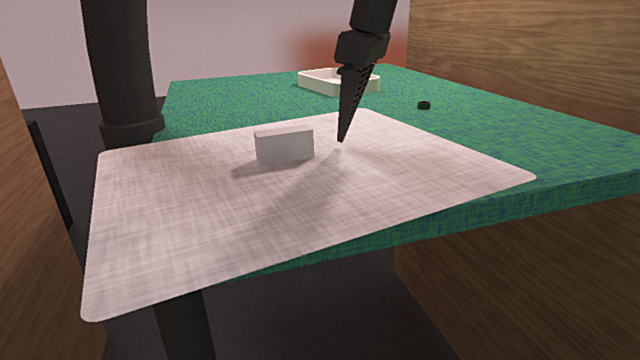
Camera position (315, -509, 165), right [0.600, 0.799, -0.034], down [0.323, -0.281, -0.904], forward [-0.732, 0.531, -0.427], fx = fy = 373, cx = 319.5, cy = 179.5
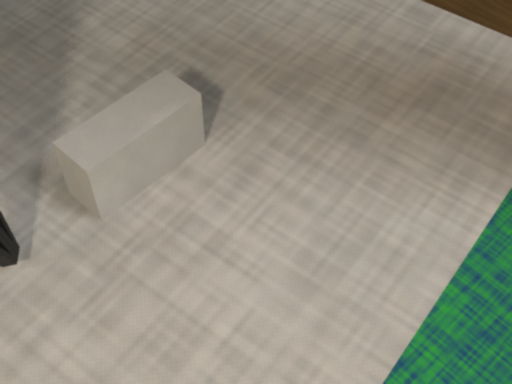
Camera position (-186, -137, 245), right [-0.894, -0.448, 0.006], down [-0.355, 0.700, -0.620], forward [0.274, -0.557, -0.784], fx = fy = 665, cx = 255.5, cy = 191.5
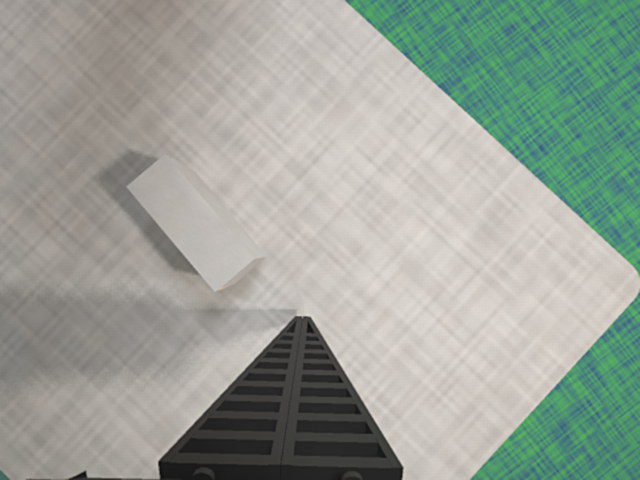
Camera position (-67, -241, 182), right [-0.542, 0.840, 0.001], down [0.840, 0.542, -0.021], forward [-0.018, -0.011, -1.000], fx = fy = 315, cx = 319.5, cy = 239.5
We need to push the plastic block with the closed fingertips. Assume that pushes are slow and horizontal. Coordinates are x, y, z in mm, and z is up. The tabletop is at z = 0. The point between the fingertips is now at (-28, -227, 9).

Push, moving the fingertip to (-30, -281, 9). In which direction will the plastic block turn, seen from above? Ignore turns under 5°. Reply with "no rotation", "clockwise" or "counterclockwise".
clockwise
